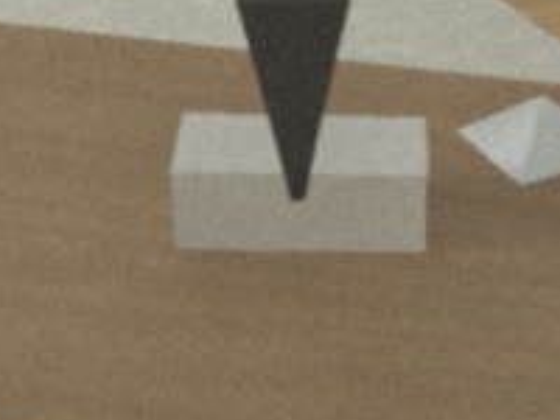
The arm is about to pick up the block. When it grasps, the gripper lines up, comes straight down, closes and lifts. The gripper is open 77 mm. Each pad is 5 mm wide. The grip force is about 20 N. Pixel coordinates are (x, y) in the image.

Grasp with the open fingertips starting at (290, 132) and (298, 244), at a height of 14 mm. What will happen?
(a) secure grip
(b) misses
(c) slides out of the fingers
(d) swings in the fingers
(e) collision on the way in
a
